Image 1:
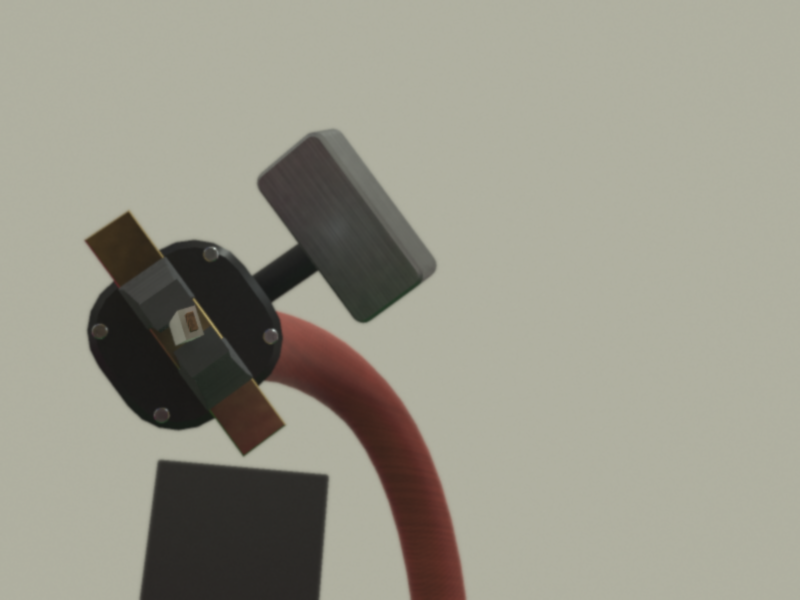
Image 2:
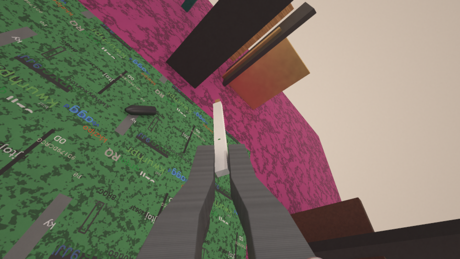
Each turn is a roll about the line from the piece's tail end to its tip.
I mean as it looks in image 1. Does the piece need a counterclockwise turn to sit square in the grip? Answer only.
yes

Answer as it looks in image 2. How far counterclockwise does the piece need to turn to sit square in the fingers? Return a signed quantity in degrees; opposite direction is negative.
-18

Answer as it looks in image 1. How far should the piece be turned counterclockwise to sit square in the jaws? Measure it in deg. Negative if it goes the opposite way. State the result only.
18
